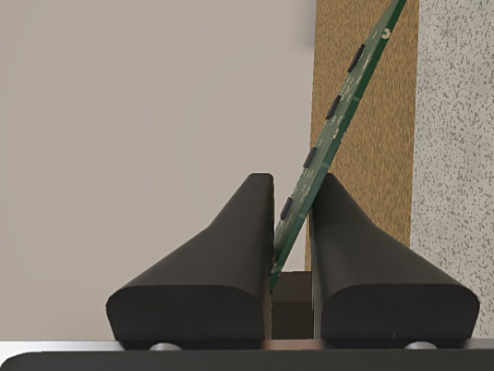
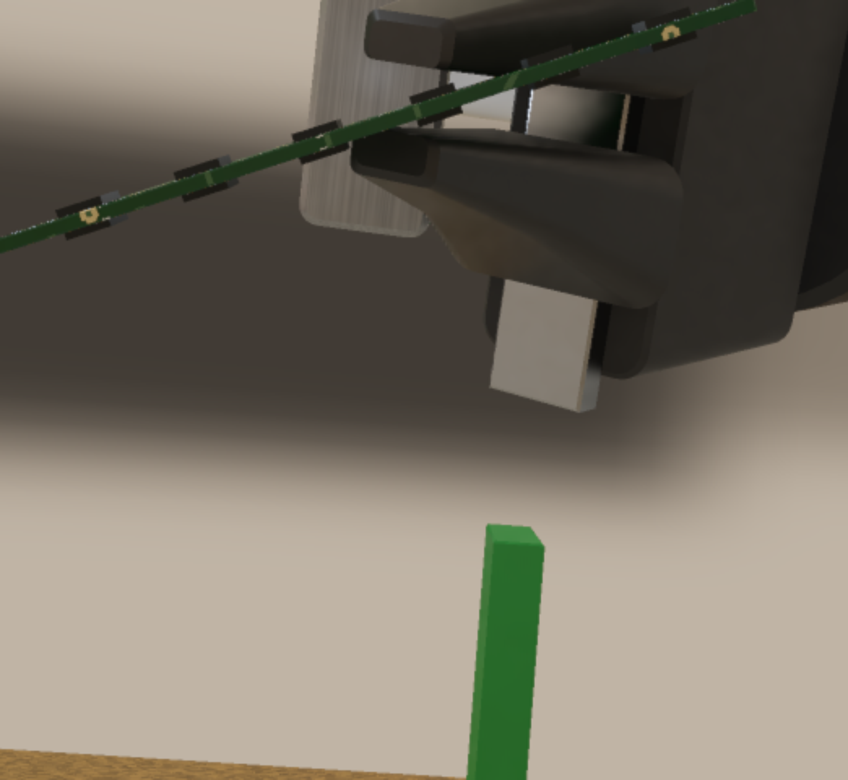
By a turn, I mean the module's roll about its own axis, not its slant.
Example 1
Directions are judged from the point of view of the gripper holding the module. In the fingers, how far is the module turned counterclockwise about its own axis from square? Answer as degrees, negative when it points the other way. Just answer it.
-26
